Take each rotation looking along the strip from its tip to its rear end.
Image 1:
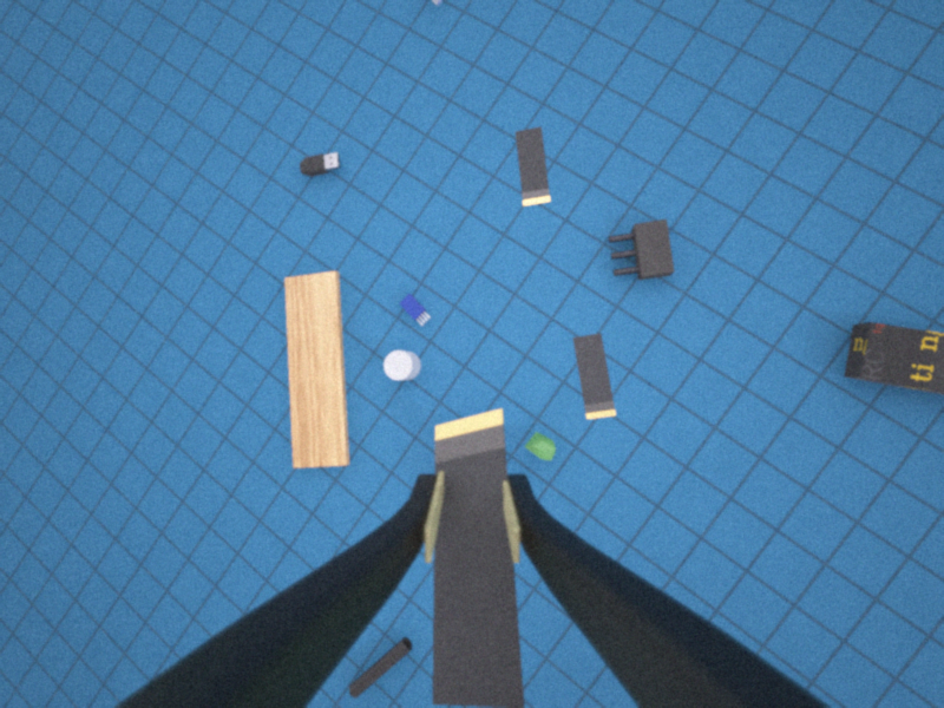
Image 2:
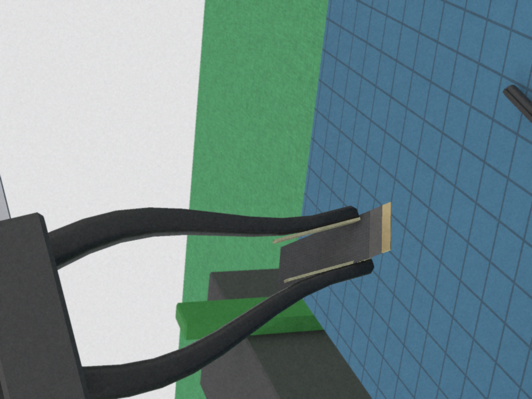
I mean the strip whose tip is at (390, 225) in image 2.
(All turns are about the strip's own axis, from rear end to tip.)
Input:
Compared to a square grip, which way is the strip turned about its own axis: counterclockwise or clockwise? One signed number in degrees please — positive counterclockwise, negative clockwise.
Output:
-30
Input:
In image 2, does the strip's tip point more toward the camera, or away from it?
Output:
toward
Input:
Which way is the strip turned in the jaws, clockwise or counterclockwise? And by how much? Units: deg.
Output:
30° clockwise
